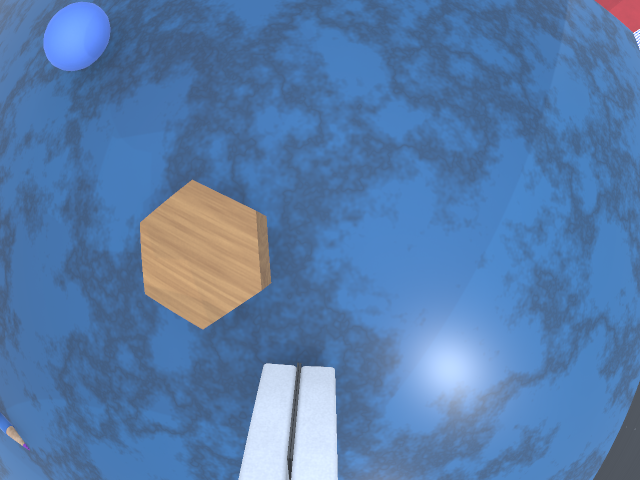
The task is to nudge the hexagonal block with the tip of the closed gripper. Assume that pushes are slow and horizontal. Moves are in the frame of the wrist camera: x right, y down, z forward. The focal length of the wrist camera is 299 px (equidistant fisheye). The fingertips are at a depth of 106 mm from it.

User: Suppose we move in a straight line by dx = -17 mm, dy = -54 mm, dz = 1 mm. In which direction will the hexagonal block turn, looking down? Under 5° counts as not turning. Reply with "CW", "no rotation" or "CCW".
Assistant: CCW

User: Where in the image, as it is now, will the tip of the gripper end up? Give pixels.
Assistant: (250, 238)

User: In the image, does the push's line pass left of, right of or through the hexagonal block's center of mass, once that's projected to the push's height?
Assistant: Right of it

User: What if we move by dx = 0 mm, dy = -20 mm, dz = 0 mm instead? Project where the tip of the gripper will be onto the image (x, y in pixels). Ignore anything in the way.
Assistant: (298, 331)

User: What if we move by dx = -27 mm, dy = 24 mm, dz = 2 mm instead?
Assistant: (238, 421)
